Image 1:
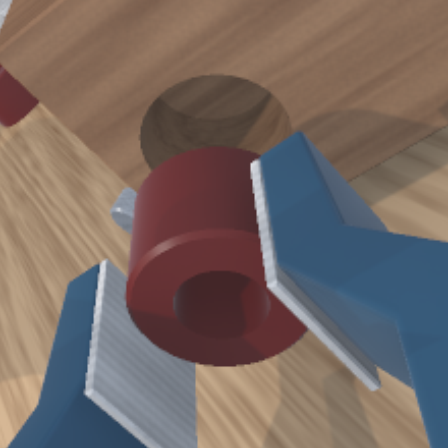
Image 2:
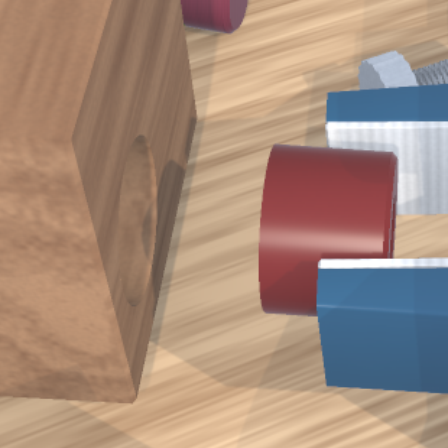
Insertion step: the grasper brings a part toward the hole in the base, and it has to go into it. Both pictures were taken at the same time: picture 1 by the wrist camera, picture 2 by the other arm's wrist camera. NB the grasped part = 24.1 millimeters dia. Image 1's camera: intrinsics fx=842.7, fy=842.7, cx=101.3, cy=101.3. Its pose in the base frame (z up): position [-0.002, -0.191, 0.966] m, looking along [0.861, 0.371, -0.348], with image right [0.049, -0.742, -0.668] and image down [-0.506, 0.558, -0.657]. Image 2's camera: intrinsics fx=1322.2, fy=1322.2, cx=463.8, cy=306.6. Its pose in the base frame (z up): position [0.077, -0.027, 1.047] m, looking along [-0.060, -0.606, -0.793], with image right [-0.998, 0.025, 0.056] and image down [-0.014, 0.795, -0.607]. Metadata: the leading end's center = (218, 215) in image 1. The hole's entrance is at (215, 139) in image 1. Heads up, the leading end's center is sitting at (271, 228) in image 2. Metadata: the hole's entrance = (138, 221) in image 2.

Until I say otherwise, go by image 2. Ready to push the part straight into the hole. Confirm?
Yes. It's lined up and straight, so push it straight in.
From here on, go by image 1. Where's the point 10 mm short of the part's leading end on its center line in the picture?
(219, 265)
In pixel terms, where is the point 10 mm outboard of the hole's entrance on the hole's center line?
(216, 177)
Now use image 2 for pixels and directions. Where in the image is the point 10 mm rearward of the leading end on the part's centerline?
(341, 233)
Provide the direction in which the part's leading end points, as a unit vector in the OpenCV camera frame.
[-1.00, -0.07, -0.02]
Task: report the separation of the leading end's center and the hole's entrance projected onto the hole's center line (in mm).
18.8
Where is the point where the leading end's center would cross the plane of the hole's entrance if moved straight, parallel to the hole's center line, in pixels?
(138, 221)
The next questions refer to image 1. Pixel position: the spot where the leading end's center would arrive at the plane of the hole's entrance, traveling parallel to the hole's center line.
(215, 139)
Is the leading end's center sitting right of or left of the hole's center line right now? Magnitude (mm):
0.0 mm
